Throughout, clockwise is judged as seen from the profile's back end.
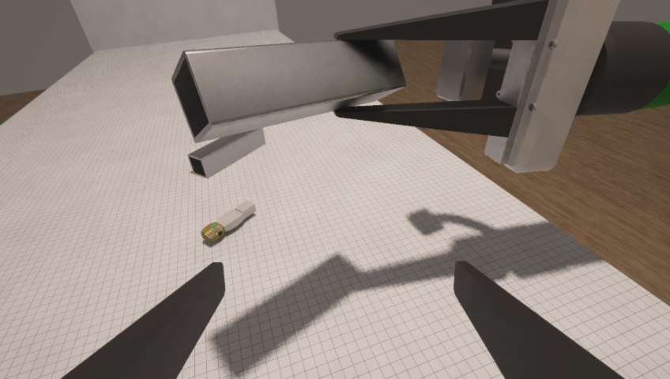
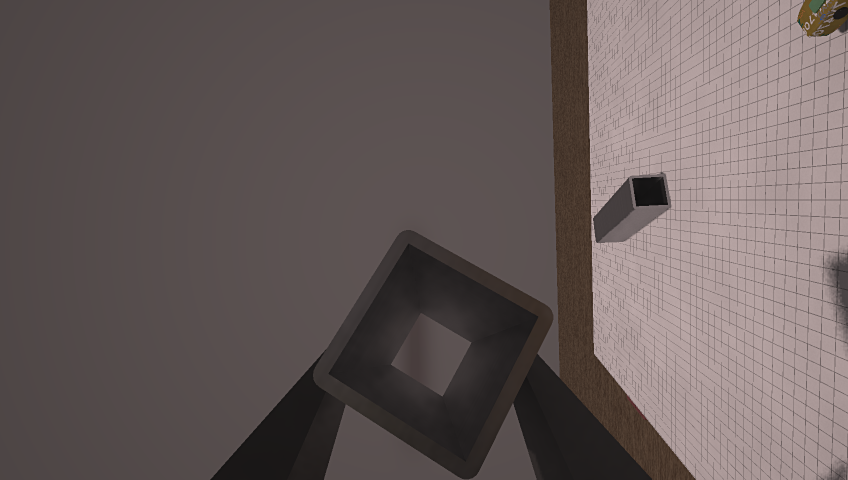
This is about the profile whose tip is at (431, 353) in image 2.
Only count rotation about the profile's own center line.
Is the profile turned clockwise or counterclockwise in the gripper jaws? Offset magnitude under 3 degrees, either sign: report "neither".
clockwise
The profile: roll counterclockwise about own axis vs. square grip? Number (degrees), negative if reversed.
-31
